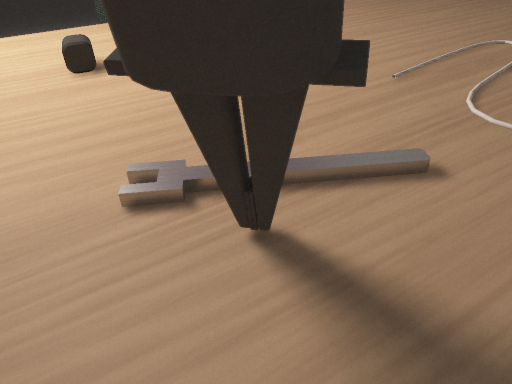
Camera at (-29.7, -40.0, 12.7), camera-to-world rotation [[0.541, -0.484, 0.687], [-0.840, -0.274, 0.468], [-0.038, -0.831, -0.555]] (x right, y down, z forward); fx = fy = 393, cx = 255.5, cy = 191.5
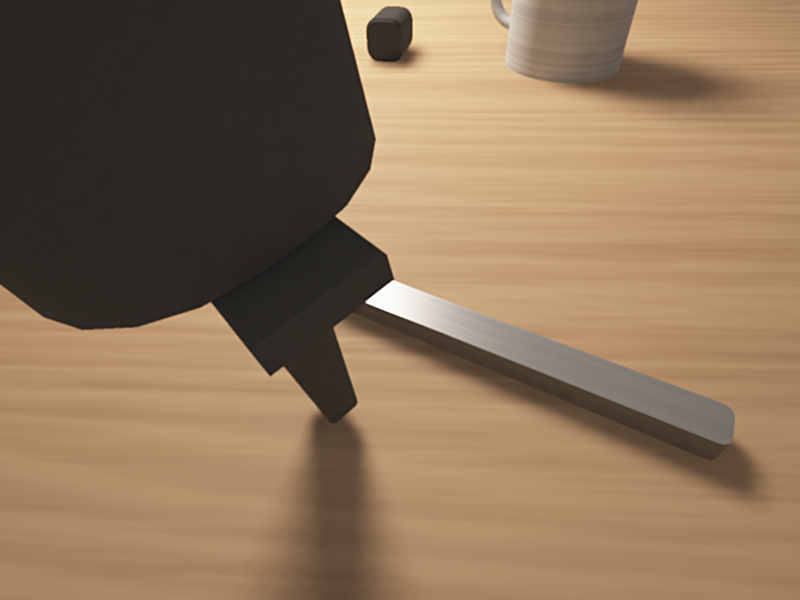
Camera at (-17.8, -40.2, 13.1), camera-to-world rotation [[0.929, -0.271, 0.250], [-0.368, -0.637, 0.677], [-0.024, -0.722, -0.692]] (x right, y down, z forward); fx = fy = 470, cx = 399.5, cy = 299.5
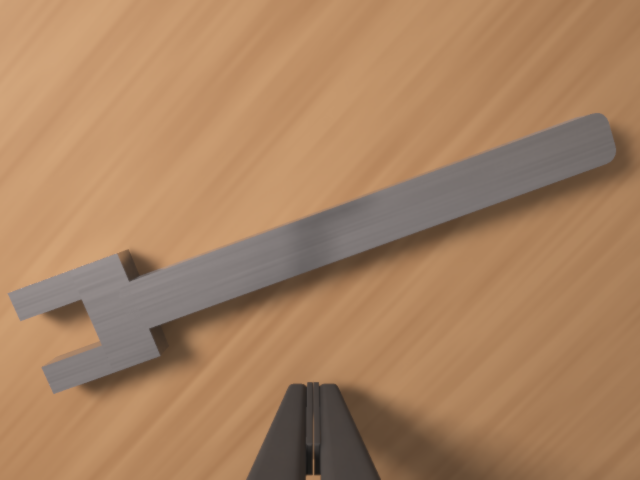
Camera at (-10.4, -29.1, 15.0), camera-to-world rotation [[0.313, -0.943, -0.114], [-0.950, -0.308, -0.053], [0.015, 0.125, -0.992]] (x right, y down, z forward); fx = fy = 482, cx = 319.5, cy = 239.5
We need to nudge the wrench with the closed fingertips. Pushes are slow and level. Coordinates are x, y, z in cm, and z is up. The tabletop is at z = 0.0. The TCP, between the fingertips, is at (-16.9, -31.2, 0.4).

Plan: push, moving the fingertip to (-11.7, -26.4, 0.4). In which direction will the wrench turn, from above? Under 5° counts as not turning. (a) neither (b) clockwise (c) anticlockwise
b

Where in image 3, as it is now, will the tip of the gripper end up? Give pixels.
(212, 191)

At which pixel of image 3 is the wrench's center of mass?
(289, 248)

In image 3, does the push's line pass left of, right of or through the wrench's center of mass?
Left of it
